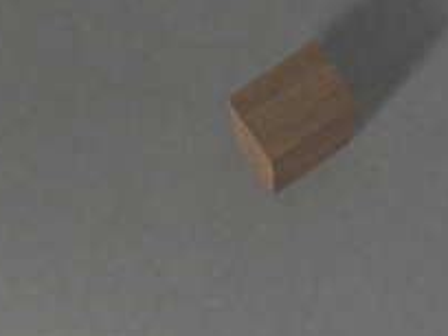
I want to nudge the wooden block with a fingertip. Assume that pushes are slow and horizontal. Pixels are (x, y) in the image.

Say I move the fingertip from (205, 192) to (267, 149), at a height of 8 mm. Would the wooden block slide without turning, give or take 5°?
Yes
